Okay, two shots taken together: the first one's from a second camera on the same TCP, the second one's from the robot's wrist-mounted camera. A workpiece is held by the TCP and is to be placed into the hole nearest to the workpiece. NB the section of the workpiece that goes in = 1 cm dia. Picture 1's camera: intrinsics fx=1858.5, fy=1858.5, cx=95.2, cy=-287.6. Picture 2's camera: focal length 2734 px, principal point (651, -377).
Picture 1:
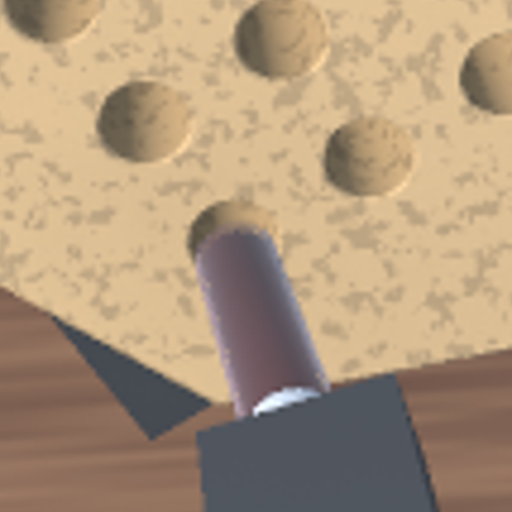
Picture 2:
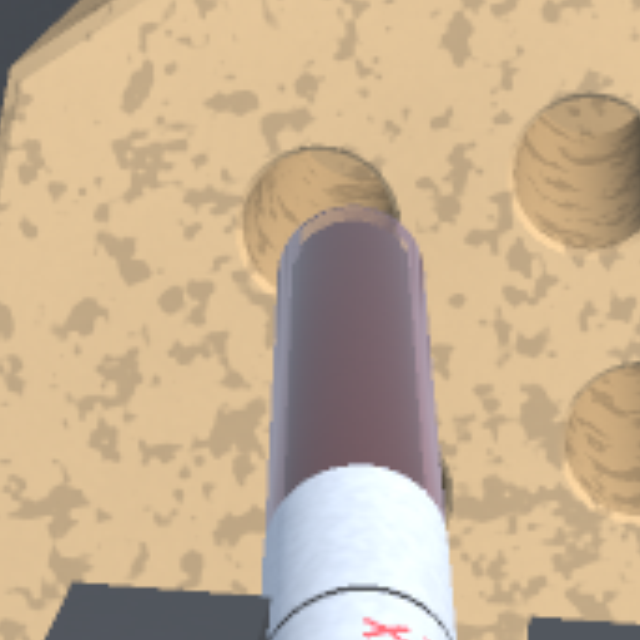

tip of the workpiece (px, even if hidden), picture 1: (235, 257)
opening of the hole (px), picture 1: (234, 241)
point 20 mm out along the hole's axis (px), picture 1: (249, 339)
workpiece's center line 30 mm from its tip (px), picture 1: (279, 386)
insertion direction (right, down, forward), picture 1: [-0.02, -0.29, 0.96]
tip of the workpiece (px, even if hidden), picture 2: (350, 269)
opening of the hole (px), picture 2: (318, 227)
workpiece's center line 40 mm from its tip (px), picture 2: (356, 557)
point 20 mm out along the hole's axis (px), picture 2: (286, 312)
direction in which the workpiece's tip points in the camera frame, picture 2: [-0.12, -0.16, 0.98]
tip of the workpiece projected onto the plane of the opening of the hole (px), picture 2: (361, 236)
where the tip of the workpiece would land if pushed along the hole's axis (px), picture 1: (229, 219)
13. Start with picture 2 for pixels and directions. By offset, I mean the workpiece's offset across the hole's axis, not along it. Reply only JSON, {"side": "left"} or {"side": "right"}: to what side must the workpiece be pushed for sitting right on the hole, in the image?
{"side": "left"}
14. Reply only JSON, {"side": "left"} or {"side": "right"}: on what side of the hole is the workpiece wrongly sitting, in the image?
{"side": "right"}
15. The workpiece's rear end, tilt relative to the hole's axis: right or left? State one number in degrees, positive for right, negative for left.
7
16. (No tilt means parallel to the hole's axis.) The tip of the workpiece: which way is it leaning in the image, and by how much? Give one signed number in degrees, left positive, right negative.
7°
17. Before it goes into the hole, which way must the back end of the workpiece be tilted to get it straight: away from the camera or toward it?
The back end must be tilted 4° toward the camera.
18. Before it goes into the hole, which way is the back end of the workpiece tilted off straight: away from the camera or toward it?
The back end is tilted 4° away from the camera.
